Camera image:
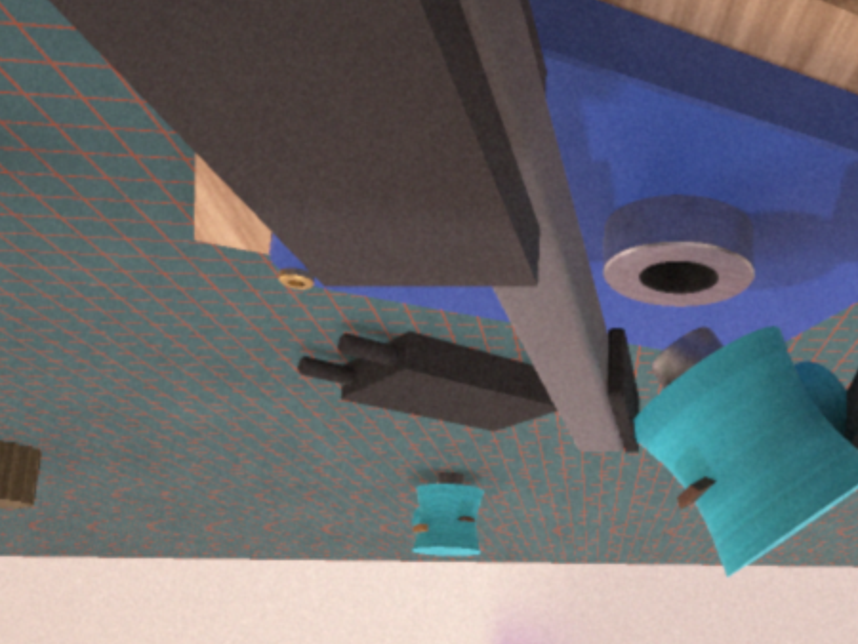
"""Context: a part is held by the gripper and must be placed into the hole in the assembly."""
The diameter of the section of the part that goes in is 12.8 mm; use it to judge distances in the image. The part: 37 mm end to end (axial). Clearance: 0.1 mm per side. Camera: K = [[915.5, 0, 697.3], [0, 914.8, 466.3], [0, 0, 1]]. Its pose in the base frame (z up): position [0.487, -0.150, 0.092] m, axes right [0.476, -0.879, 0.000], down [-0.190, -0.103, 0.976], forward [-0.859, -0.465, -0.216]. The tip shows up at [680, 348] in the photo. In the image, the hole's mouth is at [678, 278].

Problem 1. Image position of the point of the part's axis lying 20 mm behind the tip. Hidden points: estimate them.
[745, 441]

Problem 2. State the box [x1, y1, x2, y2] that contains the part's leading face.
[651, 326, 708, 369]

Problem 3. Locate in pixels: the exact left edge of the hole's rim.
[641, 277]

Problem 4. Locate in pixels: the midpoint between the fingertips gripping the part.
[741, 425]

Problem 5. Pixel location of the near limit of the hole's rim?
[679, 262]

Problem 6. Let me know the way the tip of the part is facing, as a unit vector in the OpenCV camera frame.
[-0.56, -0.81, 0.14]

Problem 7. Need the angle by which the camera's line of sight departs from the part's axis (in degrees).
75

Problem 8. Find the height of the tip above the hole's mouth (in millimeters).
12.1

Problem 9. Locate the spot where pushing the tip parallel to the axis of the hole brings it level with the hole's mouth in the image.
[680, 283]

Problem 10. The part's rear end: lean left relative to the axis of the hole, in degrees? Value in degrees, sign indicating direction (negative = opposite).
-34

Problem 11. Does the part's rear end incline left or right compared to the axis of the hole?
Right

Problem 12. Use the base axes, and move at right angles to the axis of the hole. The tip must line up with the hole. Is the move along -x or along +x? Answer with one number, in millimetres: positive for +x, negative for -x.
1.9

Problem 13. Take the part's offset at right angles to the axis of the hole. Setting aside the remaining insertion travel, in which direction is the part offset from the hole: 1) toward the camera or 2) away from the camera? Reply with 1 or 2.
2

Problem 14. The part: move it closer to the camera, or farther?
Closer

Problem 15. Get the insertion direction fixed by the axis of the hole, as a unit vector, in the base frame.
[0.00, 0.00, -1.00]

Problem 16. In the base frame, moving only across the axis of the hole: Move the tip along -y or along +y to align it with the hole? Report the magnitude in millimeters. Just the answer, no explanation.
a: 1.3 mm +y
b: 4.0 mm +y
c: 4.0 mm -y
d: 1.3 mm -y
a

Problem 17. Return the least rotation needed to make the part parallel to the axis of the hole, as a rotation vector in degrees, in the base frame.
[-31, -14, 0]

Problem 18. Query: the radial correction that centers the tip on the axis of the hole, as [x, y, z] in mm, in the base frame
[1.9, 1.3, 0.0]
